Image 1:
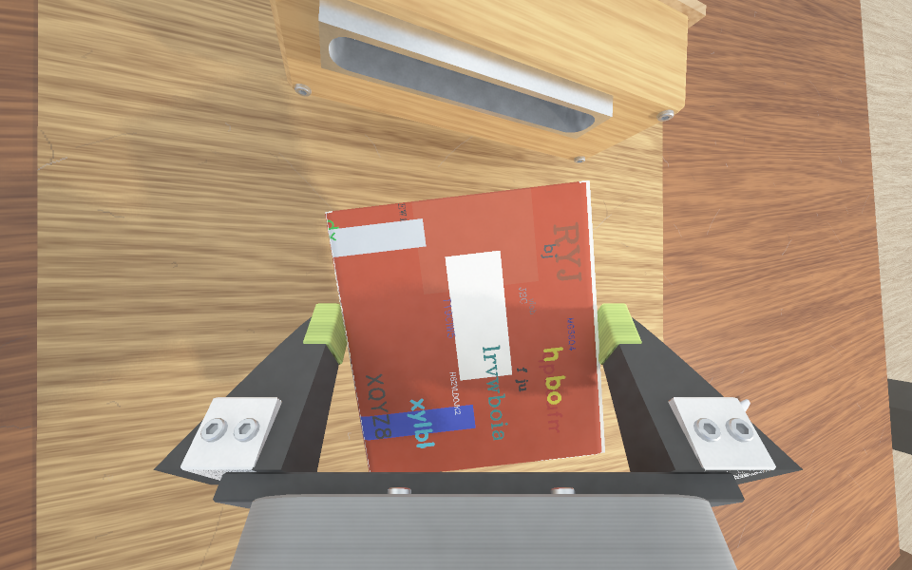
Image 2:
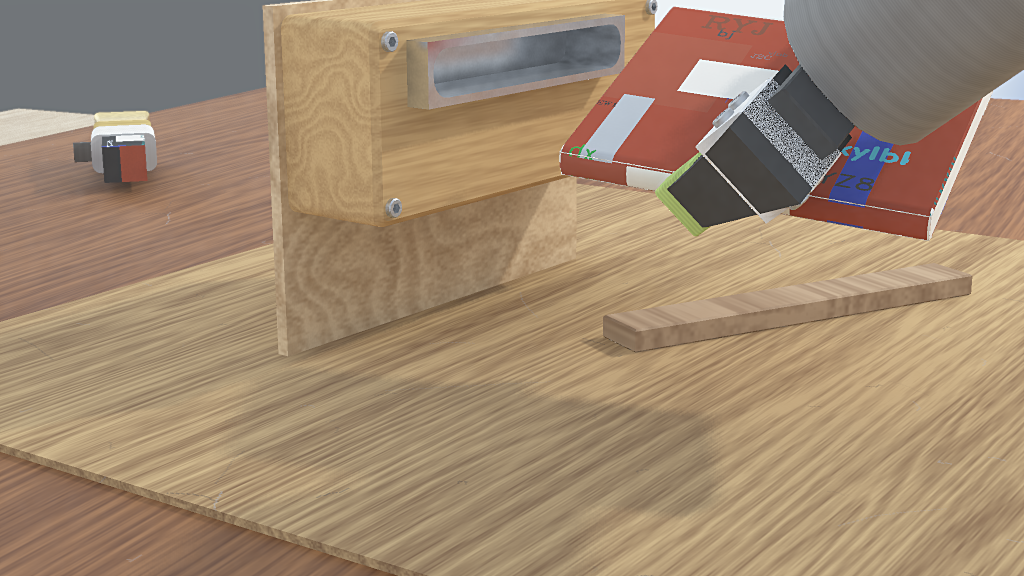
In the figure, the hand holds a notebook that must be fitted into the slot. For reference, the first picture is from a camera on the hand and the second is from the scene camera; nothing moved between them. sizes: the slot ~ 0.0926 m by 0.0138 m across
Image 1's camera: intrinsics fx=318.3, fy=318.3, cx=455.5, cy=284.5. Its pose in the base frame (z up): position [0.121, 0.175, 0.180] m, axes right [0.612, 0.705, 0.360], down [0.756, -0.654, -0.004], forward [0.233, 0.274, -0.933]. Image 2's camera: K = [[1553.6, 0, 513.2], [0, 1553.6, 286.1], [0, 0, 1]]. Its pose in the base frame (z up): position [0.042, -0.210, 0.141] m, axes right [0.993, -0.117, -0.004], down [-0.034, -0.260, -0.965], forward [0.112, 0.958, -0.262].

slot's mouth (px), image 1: (478, 94)
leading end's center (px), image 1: (455, 197)
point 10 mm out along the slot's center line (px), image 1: (477, 124)
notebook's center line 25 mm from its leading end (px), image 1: (463, 271)
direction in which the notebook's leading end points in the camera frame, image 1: [-0.12, -0.98, -0.14]
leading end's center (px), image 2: (621, 85)
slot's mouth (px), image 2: (534, 58)
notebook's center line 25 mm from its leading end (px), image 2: (704, 98)
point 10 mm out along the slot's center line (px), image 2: (561, 61)
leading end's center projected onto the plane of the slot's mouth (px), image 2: (524, 75)
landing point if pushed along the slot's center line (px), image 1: (460, 98)
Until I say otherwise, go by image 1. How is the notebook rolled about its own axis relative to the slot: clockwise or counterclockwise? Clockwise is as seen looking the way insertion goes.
counterclockwise
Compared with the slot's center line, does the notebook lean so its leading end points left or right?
left
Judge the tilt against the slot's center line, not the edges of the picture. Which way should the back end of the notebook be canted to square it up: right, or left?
It should be canted left.
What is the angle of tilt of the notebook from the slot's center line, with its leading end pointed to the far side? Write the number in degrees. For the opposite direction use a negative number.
-9.5
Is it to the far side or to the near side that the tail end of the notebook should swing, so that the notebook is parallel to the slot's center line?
near side
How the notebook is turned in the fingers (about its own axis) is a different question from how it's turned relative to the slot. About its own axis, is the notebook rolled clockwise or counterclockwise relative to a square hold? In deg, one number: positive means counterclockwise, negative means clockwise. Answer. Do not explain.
-0.5
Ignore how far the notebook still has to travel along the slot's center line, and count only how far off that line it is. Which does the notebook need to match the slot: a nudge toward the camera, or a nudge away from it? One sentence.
It needs a nudge toward the camera.
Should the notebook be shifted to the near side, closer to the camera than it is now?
Yes
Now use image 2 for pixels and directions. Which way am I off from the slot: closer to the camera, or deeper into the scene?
Closer to the camera.
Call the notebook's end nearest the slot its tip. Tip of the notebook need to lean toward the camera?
No
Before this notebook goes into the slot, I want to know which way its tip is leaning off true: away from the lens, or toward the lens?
Toward the lens
